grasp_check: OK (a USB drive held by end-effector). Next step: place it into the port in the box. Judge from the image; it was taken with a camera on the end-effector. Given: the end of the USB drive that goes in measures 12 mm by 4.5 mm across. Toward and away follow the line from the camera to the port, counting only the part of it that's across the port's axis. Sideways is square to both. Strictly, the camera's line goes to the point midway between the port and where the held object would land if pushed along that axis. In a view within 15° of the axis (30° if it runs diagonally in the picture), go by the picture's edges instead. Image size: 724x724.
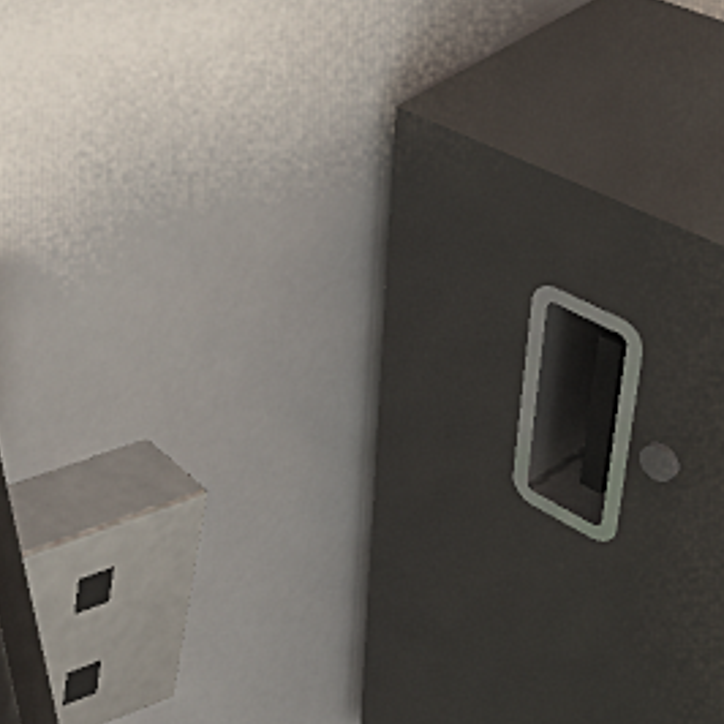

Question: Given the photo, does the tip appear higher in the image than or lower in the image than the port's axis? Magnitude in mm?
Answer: Higher, 4.3 mm
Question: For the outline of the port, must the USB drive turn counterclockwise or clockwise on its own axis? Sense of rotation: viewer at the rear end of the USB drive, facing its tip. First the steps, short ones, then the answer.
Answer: Across its tip, its midline runs from (133, 541) to (194, 597)
Matched to the port, that would run from (132, 543) to (194, 595)
So it's rolled about 3° clockwise
Answer: Counterclockwise
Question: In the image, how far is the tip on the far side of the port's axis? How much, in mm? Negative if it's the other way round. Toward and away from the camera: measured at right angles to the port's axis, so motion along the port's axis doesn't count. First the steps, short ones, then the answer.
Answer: Tip at (163, 569), port at (575, 415)
Gap along the axis ≈ 28.8 mm
Pushed straight in, it lands at (590, 304)
Its miss has a component of 76.8 px closer to the camera
Scale that way ≈ 13.96 px/mm
Offset = 76.8 / 13.96 = 5.5 mm
Answer: -5.5
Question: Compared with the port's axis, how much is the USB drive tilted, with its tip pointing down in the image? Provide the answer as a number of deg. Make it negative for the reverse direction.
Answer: 10
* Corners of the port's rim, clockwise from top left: (547, 298), (628, 337), (601, 528), (526, 487)
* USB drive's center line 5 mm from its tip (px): (71, 602)
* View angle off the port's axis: 49°
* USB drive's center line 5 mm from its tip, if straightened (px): (79, 621)
